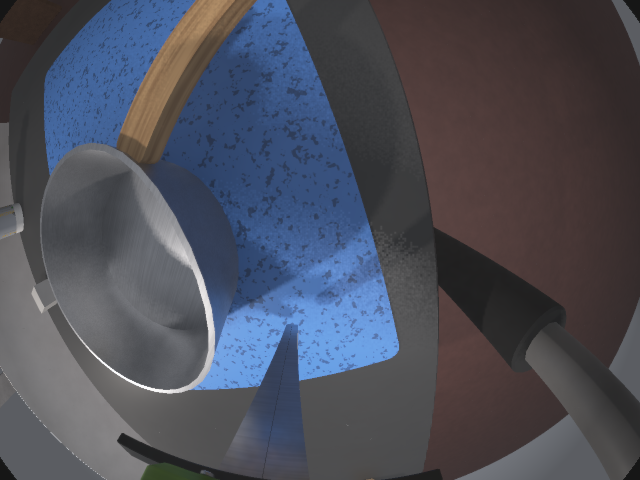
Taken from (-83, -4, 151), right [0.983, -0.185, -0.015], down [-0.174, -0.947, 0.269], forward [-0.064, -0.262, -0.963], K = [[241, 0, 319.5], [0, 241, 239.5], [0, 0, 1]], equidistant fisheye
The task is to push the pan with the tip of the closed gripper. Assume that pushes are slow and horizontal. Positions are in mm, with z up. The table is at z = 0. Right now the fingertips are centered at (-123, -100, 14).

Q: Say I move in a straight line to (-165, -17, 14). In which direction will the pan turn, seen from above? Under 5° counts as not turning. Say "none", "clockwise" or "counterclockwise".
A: counterclockwise
